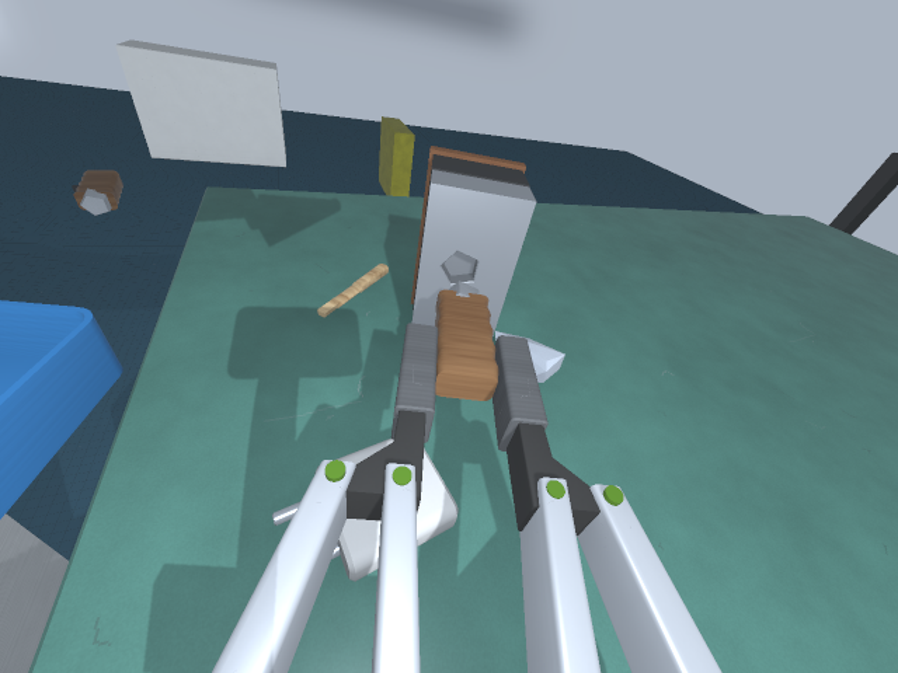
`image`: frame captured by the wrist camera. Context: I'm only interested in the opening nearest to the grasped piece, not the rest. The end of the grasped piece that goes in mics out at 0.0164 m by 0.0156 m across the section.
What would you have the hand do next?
It's lined up and straight, so guide it straight in.

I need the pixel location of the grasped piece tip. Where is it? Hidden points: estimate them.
(461, 294)

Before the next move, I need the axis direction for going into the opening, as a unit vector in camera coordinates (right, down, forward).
[0.00, -0.64, 0.77]

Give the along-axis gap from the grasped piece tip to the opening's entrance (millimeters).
23.1

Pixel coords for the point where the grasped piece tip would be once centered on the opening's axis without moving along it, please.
(461, 294)

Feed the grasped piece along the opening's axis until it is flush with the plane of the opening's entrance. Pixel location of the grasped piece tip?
(460, 269)

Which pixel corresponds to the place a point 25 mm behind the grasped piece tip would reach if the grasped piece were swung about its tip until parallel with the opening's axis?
(462, 329)

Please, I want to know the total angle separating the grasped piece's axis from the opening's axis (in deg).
0.0
